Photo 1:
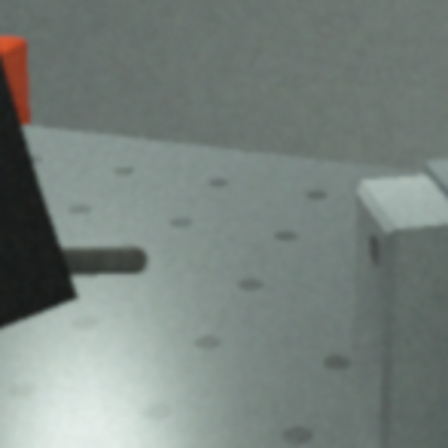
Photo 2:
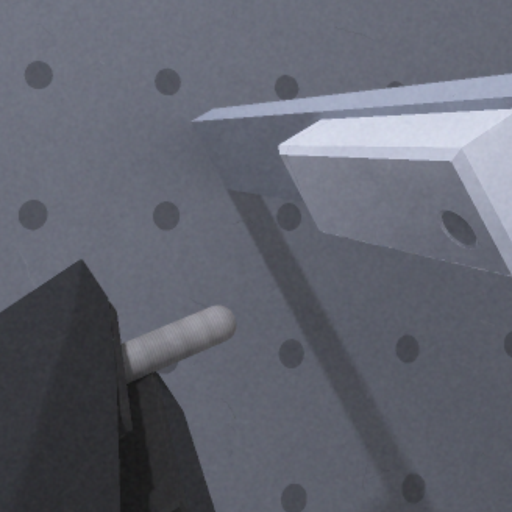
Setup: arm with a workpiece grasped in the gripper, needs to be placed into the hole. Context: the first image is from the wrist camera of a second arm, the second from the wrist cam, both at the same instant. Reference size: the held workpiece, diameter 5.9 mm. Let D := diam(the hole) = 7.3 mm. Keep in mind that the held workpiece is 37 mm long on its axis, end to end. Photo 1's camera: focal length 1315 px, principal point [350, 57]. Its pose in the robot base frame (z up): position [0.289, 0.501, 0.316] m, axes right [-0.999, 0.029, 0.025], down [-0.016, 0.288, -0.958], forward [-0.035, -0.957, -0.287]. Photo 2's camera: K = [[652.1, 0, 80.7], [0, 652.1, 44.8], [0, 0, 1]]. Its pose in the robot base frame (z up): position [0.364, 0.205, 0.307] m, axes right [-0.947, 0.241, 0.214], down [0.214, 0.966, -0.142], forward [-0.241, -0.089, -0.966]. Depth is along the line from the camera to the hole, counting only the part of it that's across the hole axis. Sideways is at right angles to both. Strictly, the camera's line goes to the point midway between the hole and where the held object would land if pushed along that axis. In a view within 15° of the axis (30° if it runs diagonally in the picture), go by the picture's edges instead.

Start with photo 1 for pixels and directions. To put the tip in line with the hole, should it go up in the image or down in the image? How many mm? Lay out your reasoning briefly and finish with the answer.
Tip at [147, 259], hole at [374, 252]
Gap along the axis ≈ 47.0 mm
Pushed straight in, it lands at [362, 239]
Its miss has a component of 13.4 px up in the image
Scale that way ≈ 4.67 px/mm
Offset = 13.4 / 4.67 = 2.9 mm
Answer: 2.9 mm down
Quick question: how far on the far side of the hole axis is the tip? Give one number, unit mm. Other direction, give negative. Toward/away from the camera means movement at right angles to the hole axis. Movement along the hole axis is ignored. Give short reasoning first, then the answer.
Photo 1: tip at [147, 259], hole at [374, 252]
Photo 2: tip at [233, 317], hole at [456, 229]
Let g be the gap along the axis, d the offset away from photo 1's camera, and s the offset downward in photo 1
s ≈ -2.9 mm
In photo 1 it looks 47.7 mm out along the axis: 0.96 g + 0.27 d = 47.7
In photo 2 it looks -8.8 mm across the axis (down is positive): -1.0 d - 0.05 s = -8.8
Solving: g = 47.2 mm, d = 8.9 mm
Answer: 8.9
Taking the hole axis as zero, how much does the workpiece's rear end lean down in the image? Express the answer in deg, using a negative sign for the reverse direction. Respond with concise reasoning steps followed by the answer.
Tip at [147, 259]
10 mm back along its center line: [99, 260]
If it were straight, that would be at [99, 264]
The difference has a component of 3.4 px up in the image
At about 4.83 px/mm, that's 3.4 / 4.83 = 0.7 mm
Its rear end leans asin(0.7 / 10) = 4° that way, so its tip points down in the image
Answer: -4
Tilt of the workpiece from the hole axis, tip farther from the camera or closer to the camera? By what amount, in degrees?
9° closer
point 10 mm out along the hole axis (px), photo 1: [328, 256]
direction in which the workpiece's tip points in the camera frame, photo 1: [1.00, -0.01, 0.09]
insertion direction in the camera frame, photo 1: [0.96, -0.05, 0.26]
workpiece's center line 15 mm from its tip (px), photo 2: [156, 350]
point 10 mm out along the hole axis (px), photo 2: [418, 256]
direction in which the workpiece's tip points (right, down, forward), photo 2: [0.93, -0.27, 0.24]
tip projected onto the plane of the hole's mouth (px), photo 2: [428, 185]
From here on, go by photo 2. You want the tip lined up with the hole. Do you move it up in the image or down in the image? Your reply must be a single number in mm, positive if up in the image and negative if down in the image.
-8.9
